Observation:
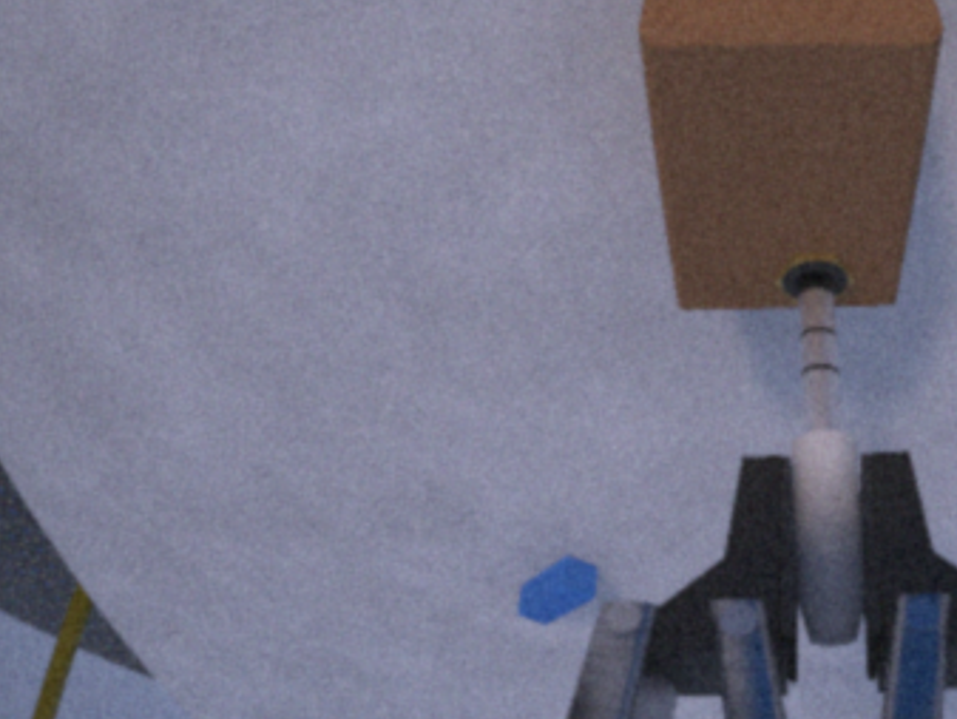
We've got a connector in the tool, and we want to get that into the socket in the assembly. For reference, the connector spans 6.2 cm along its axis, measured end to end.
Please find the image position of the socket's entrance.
x=814, y=282
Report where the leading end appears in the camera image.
x=816, y=295
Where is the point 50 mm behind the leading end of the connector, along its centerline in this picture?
x=829, y=563
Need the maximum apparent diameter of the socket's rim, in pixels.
38 px
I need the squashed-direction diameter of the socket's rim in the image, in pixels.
24 px
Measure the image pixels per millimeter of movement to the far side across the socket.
3.4
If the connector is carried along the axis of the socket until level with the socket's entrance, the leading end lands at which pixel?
x=815, y=287
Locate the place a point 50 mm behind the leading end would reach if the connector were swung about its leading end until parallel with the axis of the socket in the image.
x=835, y=563
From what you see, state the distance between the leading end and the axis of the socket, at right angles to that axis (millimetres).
1.5 mm
